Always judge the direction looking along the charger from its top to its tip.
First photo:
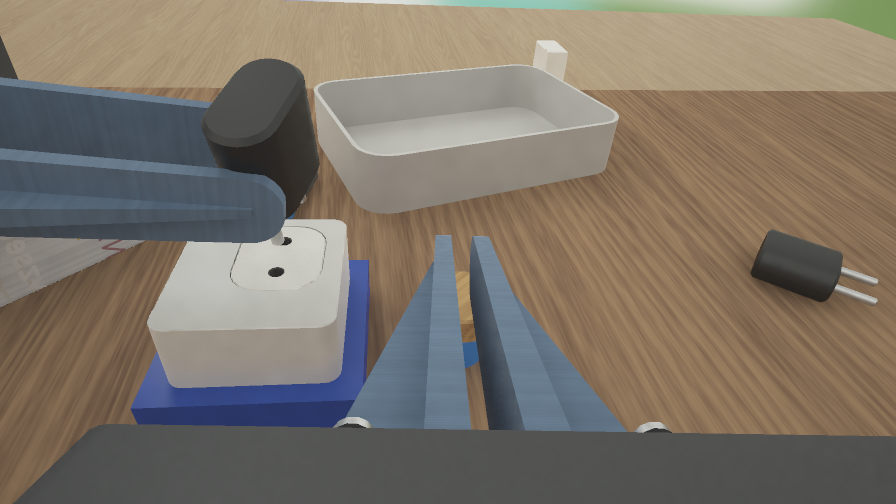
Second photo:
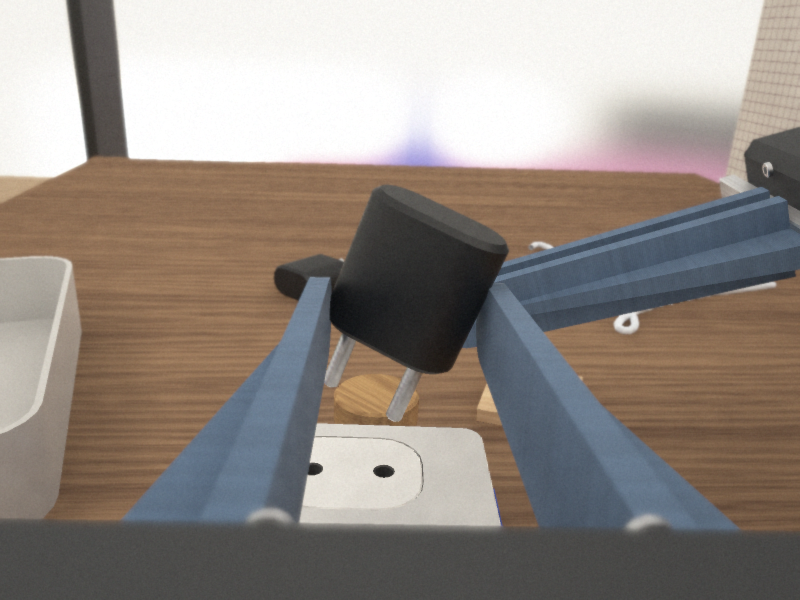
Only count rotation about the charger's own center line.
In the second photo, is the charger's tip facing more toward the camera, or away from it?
Away
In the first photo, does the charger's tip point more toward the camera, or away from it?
Away
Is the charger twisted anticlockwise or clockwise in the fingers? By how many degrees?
Clockwise, 20 deg
